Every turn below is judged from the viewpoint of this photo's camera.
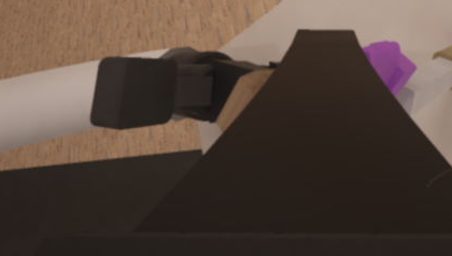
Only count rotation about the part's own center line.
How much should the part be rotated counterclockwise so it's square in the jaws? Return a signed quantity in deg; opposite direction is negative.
23
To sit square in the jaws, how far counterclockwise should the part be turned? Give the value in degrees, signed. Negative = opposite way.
23
